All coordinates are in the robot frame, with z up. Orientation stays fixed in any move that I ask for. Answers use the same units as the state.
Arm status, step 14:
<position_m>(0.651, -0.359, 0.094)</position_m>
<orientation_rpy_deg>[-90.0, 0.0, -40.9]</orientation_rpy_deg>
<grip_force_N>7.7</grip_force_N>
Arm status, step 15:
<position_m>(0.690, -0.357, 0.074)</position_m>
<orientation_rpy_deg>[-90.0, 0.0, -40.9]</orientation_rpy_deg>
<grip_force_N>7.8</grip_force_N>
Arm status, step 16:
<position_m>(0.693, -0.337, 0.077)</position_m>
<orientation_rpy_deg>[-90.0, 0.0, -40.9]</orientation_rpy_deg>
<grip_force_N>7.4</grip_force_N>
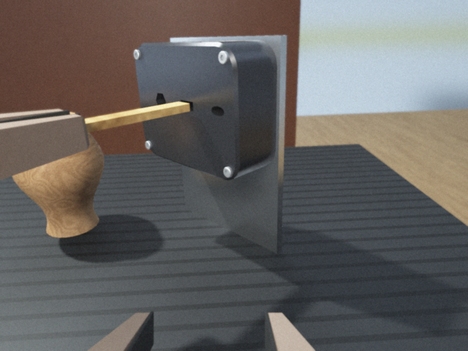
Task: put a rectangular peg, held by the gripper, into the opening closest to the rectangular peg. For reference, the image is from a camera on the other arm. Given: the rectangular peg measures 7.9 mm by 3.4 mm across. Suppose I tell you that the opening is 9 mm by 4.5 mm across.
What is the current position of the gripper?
(0.693, -0.337, 0.077)
